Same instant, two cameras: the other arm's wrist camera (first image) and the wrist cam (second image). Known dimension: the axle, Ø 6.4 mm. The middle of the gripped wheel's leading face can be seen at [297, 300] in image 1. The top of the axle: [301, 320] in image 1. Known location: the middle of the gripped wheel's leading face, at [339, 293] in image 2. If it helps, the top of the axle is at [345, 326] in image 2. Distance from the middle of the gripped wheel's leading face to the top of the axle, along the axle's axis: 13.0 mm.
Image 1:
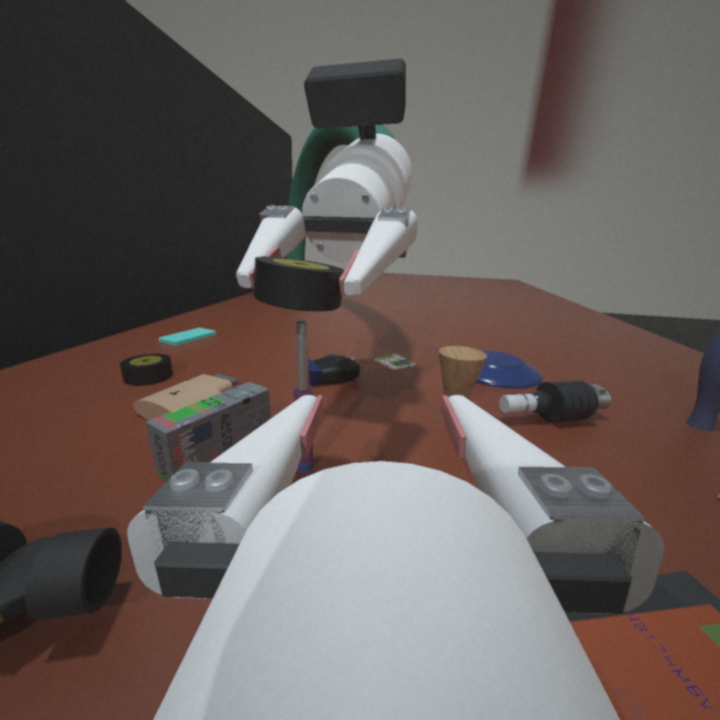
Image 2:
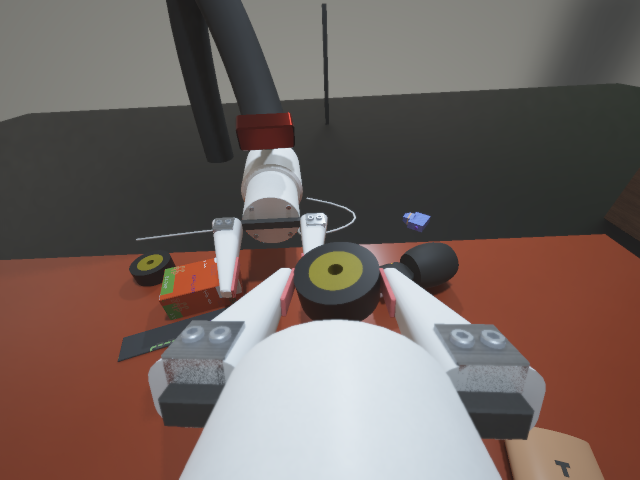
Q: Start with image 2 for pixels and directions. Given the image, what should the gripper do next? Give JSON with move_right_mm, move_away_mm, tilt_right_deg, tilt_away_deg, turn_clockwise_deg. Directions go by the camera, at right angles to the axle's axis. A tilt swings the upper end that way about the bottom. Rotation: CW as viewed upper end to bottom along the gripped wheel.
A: {"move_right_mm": 3.3, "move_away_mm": -11.7, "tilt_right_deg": 7, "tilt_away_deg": 1, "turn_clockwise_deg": 0}
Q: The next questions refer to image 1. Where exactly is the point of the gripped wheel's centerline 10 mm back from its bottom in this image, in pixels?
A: [299, 281]
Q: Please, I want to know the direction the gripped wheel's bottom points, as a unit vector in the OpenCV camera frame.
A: [-0.15, 0.93, 0.34]
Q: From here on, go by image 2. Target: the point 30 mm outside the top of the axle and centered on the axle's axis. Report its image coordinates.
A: [346, 288]
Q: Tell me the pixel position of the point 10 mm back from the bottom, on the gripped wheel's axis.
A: [337, 280]
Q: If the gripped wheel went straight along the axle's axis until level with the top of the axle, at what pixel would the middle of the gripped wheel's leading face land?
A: [339, 308]
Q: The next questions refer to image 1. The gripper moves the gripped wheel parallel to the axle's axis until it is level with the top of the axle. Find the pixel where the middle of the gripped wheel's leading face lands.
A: [298, 325]
